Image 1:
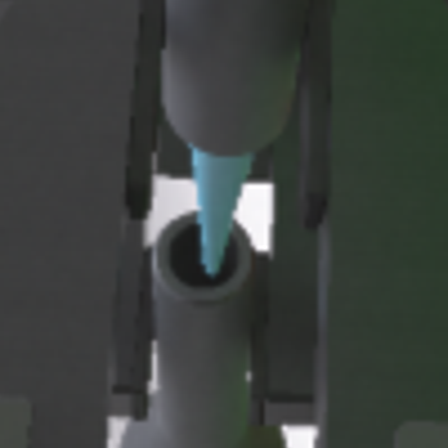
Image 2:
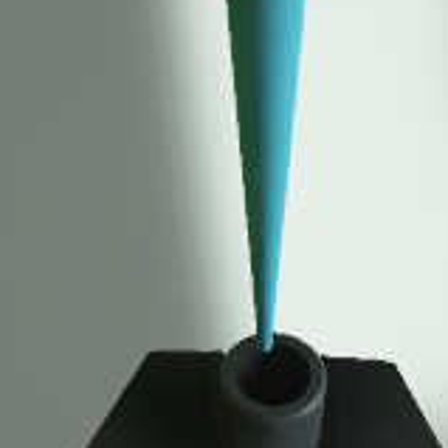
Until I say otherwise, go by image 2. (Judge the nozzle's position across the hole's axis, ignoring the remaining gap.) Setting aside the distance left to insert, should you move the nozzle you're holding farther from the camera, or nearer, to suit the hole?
Nearer
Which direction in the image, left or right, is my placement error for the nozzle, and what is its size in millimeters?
Left, 0.9 mm
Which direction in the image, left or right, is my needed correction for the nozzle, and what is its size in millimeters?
Right, 0.9 mm
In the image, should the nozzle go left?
No
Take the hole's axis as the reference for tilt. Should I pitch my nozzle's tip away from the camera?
Yes.
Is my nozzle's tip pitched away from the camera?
No.
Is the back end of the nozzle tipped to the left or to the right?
left
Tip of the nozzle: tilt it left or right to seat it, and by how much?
Left by 2°
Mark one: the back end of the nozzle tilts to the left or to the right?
left
